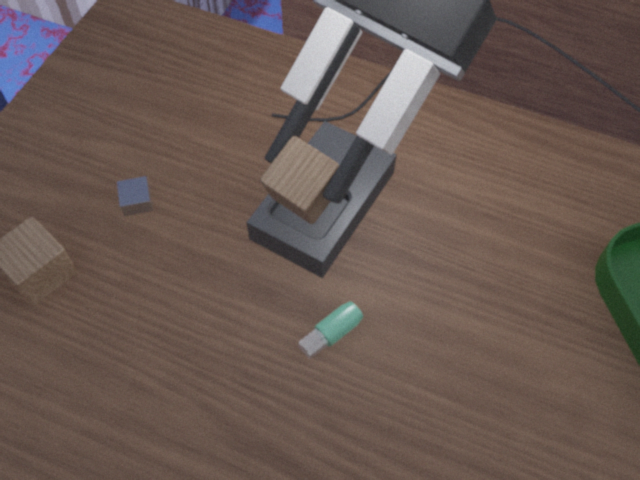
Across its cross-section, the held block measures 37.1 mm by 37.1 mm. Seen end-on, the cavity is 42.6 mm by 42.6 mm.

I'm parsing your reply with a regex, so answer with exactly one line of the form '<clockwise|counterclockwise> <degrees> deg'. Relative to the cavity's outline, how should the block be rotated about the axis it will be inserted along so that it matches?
counterclockwise 7 deg

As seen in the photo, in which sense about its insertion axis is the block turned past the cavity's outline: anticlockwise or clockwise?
clockwise

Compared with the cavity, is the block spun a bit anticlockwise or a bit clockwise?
clockwise

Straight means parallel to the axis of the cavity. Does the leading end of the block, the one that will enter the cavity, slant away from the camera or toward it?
away

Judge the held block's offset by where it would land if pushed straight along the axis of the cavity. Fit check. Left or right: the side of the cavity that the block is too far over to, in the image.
Left

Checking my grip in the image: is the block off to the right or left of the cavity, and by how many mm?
Left, 1.2 mm

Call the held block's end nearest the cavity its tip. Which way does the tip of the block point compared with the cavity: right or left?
Right

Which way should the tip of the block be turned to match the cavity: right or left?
Left
